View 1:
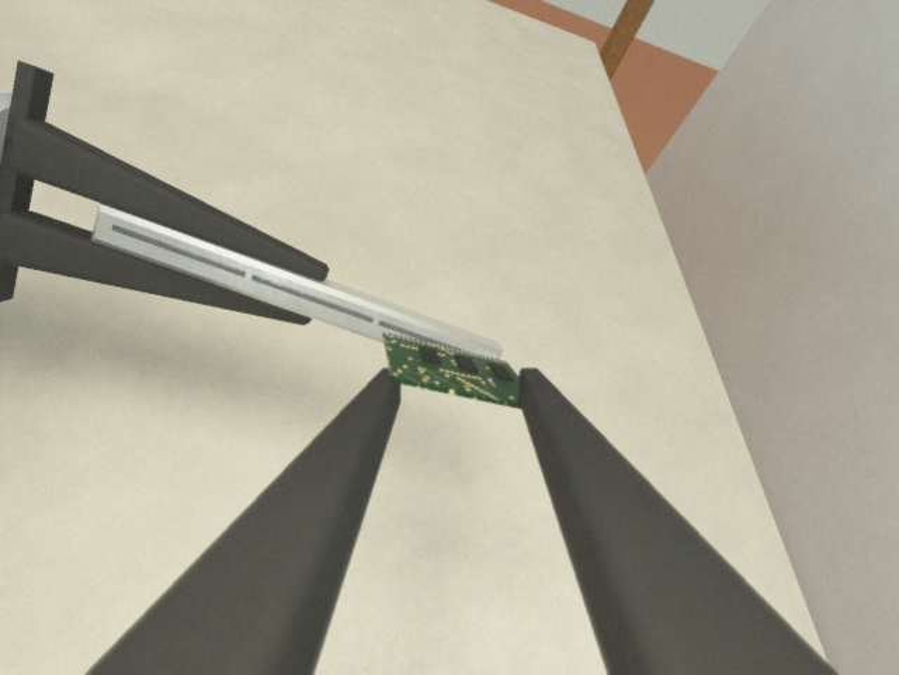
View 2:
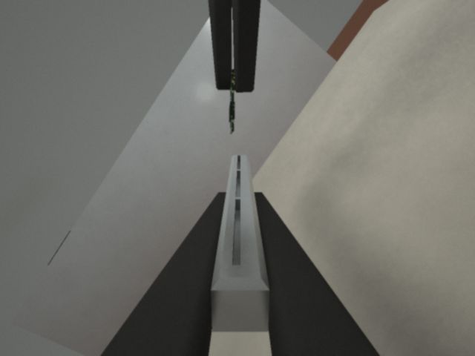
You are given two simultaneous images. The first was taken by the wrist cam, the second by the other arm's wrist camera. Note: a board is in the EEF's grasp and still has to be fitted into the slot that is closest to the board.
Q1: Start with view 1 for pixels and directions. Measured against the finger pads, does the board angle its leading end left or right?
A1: left
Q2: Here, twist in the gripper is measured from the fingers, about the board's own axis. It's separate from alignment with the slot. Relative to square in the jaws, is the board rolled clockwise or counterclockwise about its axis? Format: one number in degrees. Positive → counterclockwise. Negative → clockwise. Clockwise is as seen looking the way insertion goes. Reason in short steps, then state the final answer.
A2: Across its leading end, its midline runs from (384, 333) to (504, 362)
Square in the fingers, that would run from (381, 354) to (508, 343)
So it's rolled about 19° clockwise
So: -19
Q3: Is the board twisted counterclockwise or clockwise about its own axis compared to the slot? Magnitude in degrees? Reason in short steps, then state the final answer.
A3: Across its leading end, its midline runs from (384, 333) to (504, 362)
Matched to the slot, that would run from (385, 329) to (502, 365)
So it's rolled about 4° counterclockwise
So: counterclockwise, 4°
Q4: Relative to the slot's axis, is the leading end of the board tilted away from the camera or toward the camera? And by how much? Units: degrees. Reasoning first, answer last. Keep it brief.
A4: Leading end at (446, 348)
30 mm back along its center line: (464, 380)
If it were straight, that would be at (452, 376)
The difference has a component of 7.1 px away from the camera
At about 2.82 px/mm, that's 7.1 / 2.82 = 2.5 mm
Its back end leans asin(2.5 / 30) = 5° that way, so its leading end points toward the camera
So: toward, 5°
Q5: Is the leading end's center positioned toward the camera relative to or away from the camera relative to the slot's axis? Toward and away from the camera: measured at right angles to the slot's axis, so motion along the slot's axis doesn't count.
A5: toward
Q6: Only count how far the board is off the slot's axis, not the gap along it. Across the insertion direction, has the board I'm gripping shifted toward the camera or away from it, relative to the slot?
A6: It has shifted toward the camera.
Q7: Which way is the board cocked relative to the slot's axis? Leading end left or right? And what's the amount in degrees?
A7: left, 7°
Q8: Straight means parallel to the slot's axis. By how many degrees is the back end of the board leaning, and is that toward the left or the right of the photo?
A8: 7°, toward the right.
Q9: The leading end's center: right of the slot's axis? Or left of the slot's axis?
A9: right
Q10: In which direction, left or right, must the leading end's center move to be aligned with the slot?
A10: left
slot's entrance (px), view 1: (435, 342)
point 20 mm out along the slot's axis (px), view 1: (437, 357)
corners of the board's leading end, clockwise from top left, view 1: (384, 331), (504, 360), (503, 364), (383, 335)
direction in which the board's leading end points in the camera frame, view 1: [-0.21, -0.32, 0.93]
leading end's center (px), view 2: (231, 132)
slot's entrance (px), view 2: (238, 161)
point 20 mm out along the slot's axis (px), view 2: (238, 137)
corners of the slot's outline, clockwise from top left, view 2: (237, 155), (240, 155), (240, 169), (236, 169)
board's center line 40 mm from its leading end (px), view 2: (232, 81)
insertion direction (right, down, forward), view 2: [0.00, 0.96, 0.26]
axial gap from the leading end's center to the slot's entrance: 23.3 mm
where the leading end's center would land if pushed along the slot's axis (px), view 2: (232, 161)
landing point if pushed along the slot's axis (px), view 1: (443, 332)
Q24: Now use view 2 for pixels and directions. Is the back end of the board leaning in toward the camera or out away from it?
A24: away
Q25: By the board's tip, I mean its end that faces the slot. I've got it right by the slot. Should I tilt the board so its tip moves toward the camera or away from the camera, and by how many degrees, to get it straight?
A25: Tip away from the camera, 9°
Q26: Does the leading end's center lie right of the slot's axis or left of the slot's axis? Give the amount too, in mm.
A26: left, 5.6 mm
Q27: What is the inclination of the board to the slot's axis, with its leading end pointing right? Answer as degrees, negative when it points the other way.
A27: -1
